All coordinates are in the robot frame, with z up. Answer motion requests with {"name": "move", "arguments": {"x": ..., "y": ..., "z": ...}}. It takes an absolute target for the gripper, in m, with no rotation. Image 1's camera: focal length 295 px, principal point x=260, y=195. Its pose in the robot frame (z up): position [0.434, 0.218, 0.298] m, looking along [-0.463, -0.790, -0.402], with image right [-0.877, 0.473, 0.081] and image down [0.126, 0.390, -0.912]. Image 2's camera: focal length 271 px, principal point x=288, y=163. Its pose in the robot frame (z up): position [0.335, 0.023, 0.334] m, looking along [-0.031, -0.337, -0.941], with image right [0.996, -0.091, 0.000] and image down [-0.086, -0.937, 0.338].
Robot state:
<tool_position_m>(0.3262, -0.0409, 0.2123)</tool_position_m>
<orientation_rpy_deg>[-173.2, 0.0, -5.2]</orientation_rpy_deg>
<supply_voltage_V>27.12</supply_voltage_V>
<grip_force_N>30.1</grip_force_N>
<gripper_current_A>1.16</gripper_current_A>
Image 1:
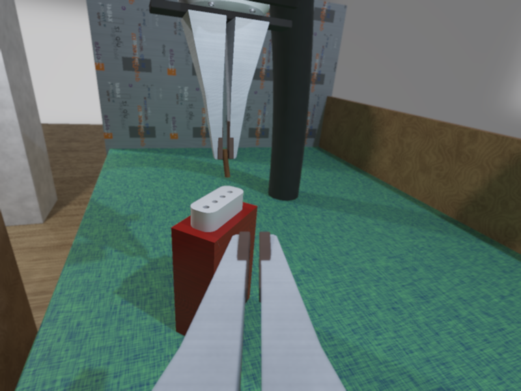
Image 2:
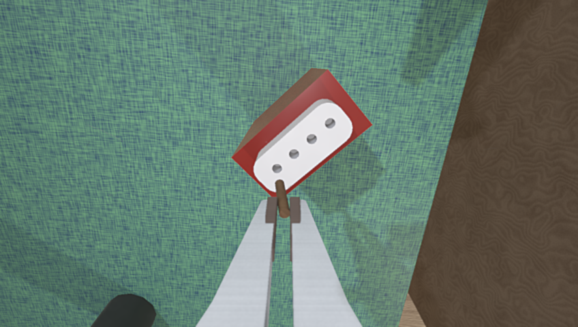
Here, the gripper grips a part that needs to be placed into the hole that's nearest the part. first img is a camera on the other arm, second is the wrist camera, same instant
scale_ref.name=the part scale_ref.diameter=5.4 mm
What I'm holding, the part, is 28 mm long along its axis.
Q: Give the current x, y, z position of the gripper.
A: (0.3262, -0.0409, 0.2123)
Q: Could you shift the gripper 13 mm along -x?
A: {"name": "move", "arguments": {"x": 0.3132, "y": -0.0409, "z": 0.2123}}
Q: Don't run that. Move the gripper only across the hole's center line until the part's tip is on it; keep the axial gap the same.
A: {"name": "move", "arguments": {"x": 0.3244, "y": -0.0377, "z": 0.2123}}
